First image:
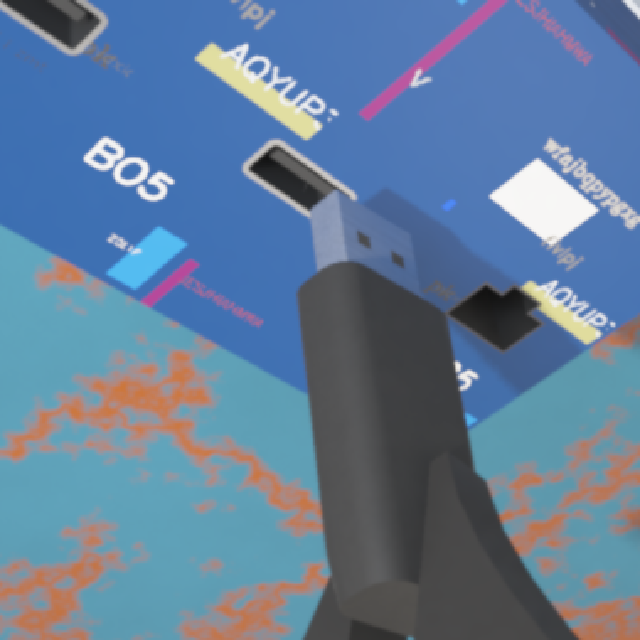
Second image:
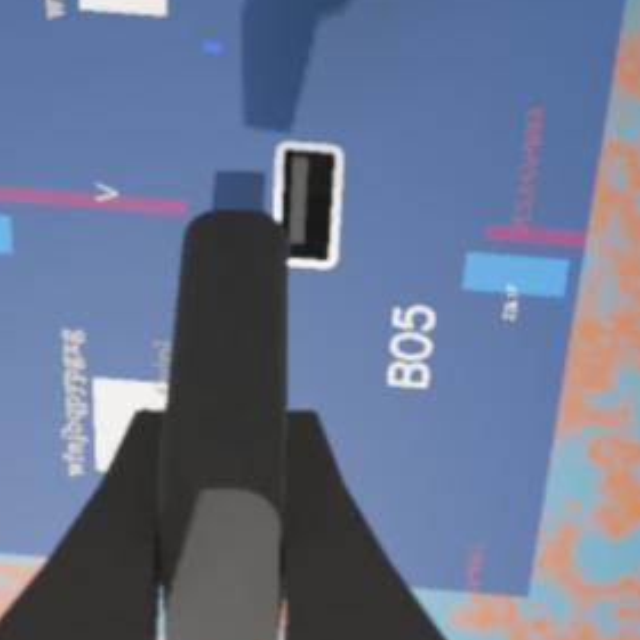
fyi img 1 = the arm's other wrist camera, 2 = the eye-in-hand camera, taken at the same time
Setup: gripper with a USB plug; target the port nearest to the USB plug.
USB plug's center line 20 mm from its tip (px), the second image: (233, 349)
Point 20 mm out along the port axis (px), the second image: (289, 327)
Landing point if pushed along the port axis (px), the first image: (351, 168)
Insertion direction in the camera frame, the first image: [-0.18, -0.79, 0.58]
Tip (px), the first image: (361, 222)
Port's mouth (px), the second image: (307, 206)
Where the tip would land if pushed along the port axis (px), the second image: (250, 175)
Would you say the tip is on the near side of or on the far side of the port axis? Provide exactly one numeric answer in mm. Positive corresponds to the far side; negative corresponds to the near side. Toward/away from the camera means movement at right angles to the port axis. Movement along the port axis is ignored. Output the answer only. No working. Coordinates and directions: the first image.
-1.1
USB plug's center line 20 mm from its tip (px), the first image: (382, 363)
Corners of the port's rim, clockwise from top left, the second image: (283, 147), (336, 151), (329, 262), (279, 258)
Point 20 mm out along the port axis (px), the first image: (318, 305)
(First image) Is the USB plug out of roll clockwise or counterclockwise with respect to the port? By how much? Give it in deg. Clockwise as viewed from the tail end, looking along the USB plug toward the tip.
2° counterclockwise
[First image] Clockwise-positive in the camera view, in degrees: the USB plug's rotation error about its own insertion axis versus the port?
-2°
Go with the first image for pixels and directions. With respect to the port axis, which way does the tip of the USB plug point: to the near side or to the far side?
Near side
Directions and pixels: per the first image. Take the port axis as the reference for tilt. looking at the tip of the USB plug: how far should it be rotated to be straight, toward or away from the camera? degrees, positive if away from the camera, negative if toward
+5°
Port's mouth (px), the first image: (300, 183)
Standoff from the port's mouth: 9.3 mm
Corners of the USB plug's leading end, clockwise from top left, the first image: (308, 209), (335, 187), (411, 233), (384, 254)
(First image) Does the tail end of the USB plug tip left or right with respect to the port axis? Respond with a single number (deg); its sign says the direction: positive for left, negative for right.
+1
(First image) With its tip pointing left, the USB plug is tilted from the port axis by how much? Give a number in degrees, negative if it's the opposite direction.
-1
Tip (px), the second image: (240, 228)
